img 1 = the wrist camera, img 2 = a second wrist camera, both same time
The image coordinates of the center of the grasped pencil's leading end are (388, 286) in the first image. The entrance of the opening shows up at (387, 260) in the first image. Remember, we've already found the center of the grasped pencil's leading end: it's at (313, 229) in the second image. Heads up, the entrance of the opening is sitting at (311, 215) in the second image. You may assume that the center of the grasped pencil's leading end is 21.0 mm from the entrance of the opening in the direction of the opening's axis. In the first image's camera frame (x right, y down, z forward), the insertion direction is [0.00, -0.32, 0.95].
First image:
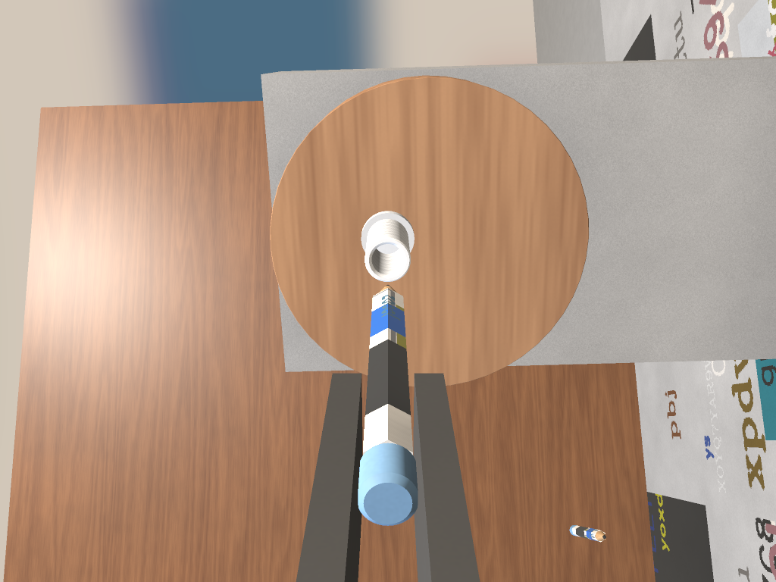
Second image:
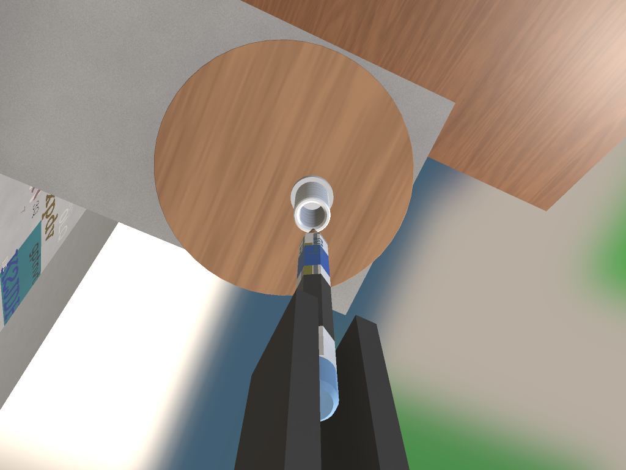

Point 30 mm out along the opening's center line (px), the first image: (387, 292)
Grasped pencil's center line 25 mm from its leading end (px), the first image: (388, 318)
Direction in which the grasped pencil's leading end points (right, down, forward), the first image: [0.00, -0.32, 0.95]
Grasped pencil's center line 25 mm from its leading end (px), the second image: (313, 255)
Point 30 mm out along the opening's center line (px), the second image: (311, 242)
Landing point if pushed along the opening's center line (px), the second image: (313, 212)
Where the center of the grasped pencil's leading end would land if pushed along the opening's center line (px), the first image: (388, 264)
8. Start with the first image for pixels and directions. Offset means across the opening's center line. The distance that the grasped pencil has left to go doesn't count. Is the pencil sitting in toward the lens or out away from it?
out
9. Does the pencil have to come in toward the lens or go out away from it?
in
